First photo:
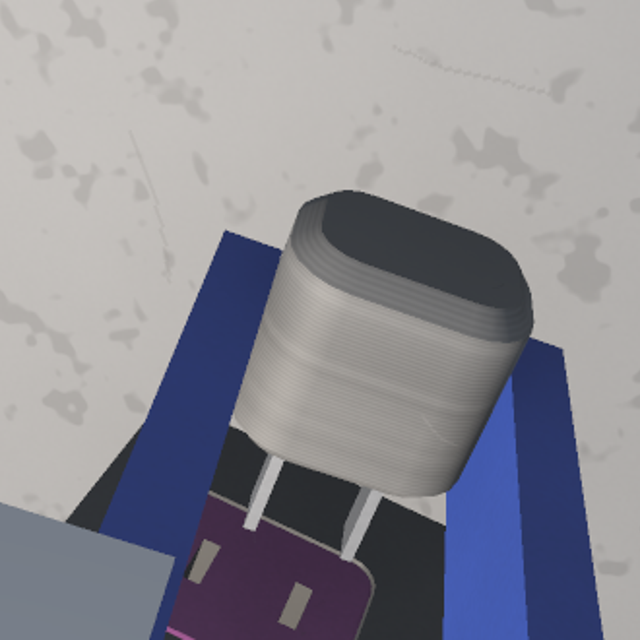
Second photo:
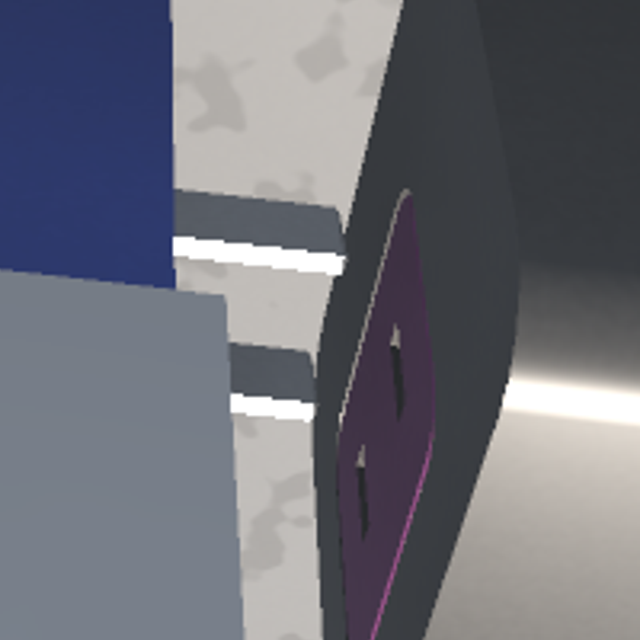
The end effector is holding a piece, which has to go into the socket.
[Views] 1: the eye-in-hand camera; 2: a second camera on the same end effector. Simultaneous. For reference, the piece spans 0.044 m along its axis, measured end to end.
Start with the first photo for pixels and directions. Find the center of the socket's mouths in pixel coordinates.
[248, 583]
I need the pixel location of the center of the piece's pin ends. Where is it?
[299, 529]
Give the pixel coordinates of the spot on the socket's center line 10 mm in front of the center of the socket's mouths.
[274, 523]
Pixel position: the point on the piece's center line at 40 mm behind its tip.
[412, 273]
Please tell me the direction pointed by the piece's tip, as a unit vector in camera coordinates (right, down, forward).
[-0.36, 0.85, 0.39]
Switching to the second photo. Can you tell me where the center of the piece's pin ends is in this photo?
[328, 314]
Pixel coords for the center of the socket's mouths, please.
[379, 435]
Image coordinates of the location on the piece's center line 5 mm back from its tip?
[259, 306]
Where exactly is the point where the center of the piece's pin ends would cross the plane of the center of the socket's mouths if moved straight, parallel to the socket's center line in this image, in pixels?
[379, 320]
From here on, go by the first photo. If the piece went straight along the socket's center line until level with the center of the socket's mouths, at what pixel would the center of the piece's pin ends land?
[290, 550]
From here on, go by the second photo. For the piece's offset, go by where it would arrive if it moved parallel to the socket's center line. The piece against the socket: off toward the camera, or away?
away
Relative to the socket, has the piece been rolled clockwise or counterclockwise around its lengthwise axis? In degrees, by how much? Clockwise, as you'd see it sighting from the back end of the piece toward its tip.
Counterclockwise, 10.6°
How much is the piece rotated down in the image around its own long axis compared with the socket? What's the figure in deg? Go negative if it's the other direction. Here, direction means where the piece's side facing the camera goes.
-10.6
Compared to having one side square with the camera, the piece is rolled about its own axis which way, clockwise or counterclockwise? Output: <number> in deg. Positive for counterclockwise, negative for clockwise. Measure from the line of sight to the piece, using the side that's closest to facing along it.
-34.4
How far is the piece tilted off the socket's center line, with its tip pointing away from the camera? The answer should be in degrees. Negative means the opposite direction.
0.0
